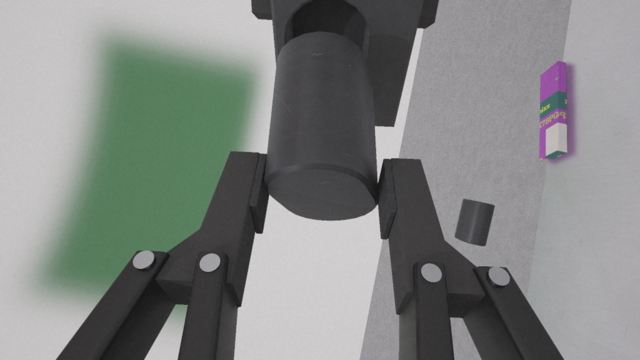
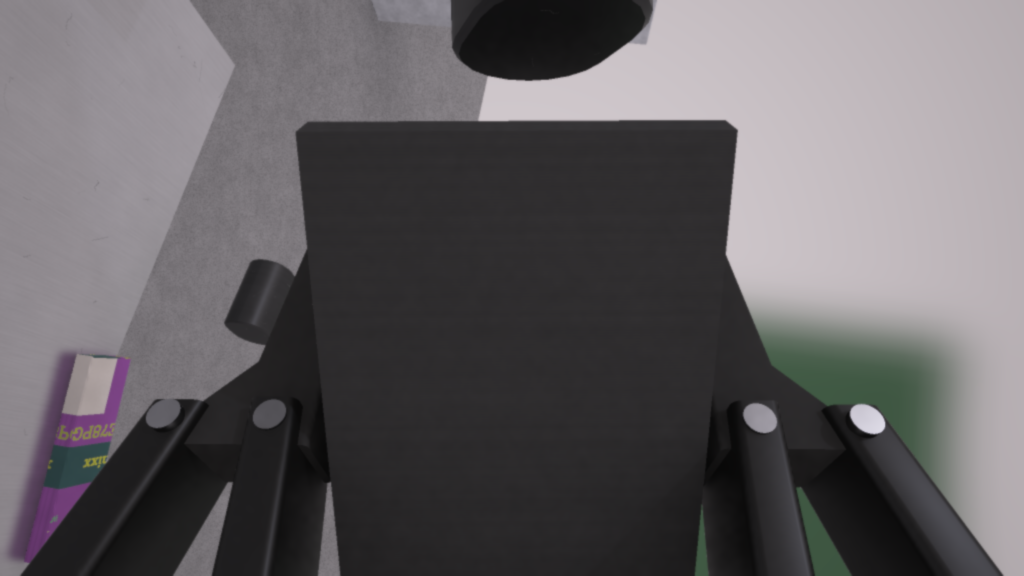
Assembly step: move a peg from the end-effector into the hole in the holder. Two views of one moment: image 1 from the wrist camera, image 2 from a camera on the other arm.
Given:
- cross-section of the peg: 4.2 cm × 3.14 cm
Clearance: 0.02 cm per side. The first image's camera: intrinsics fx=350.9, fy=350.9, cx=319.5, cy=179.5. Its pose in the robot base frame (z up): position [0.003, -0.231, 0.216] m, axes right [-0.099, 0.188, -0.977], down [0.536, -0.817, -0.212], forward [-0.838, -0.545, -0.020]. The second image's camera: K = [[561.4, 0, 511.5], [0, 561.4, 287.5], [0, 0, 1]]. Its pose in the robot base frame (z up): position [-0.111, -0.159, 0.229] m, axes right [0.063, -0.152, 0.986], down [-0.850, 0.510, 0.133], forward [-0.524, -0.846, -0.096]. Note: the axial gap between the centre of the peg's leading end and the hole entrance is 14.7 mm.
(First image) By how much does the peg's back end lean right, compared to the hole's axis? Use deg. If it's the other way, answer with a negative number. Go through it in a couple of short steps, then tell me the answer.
Leading end at (326, 75)
30 mm back along its center line: (324, 144)
If it were straight, that would be at (323, 129)
The difference has a component of 2.0 px right
At about 3.1 px/mm, that's 2.0 / 3.1 = 0.6 mm
Its back end leans asin(0.6 / 30) = 1° that way, so its leading end points left
Answer: 1
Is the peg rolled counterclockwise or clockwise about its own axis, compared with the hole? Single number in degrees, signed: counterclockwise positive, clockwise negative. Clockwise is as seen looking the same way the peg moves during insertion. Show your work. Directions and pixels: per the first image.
Across its leading end, its midline runs from (290, 84) to (364, 65)
Matched to the hole, that would run from (287, 74) to (365, 76)
So it's rolled about 22° counterclockwise
Answer: 22
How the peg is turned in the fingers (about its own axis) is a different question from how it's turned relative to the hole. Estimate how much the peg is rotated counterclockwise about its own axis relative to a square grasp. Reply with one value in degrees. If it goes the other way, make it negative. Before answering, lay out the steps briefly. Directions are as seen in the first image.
Across its leading end, its midline runs from (290, 84) to (364, 65)
Square in the fingers, that would run from (287, 74) to (365, 76)
So it's rolled about 21° counterclockwise
Answer: 21
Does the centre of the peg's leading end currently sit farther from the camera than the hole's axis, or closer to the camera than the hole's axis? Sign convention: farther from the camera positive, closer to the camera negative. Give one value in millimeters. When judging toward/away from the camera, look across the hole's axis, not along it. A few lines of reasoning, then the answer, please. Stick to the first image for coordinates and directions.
The first image: leading end at (326, 75), hole at (327, 54)
The second image: leading end at (546, 42), hole at (545, 125)
Let g be the gap along the axis, d the offset away from the first image's camera, and s the offset to the right in the first image
s ≈ 0.0 mm
In the first image it looks 7.2 mm out along the axis: 0.49 g + 0.87 d = 7.2
In the second image it looks 14.7 mm out along the axis: 1.0 g - 0.02 d = 14.7
Solving: g = 14.7 mm, d = 0.0 mm
Answer: 0.0
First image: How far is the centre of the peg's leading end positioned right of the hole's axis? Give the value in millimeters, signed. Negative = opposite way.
0.0
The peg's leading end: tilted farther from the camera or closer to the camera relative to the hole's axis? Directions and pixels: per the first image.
Closer
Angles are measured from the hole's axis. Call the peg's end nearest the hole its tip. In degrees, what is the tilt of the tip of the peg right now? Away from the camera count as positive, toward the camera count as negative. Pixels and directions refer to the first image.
-14°
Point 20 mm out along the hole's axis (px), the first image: (325, 83)
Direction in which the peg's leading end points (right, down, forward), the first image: [0.02, -0.90, 0.44]
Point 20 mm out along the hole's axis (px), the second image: (546, 10)
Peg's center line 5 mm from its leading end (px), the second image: (545, 15)
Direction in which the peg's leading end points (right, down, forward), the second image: [0.03, 1.00, 0.01]
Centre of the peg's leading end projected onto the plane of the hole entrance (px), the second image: (545, 125)
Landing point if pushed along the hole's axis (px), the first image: (327, 54)
